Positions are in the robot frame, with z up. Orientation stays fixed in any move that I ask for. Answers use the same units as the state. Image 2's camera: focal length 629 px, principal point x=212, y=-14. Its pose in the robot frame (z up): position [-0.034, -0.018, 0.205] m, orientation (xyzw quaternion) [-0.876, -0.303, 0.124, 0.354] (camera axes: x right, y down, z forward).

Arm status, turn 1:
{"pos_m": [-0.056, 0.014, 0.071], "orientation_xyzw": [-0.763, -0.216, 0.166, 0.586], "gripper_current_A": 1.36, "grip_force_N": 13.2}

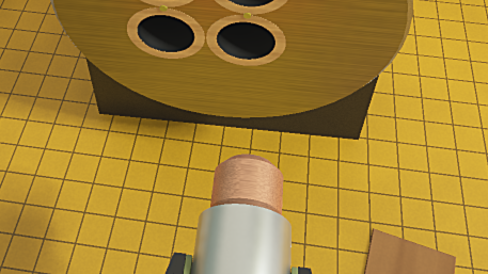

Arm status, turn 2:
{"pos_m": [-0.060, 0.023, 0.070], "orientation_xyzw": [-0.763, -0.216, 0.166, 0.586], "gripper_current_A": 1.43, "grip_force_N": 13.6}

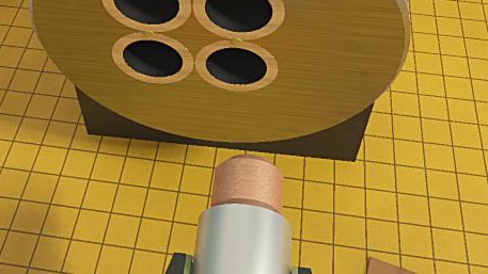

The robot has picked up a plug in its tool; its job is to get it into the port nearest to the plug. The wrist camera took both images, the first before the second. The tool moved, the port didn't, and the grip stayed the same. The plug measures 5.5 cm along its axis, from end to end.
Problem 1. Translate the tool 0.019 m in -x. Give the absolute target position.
[-0.079, 0.023, 0.070]

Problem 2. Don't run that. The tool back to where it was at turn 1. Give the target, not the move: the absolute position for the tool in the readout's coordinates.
[-0.056, 0.014, 0.071]
